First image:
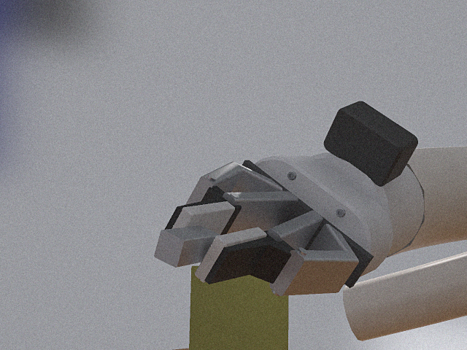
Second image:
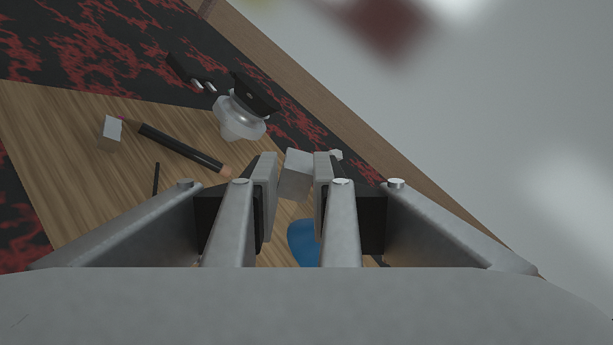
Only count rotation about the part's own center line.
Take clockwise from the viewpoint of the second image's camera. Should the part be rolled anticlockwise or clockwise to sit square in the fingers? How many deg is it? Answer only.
16.2 degrees anticlockwise

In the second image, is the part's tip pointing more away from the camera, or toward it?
Away

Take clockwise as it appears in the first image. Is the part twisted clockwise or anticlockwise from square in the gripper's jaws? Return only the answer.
Anticlockwise

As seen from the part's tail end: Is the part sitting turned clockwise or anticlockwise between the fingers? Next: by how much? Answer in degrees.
16.2 degrees clockwise

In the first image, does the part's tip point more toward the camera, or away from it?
Toward
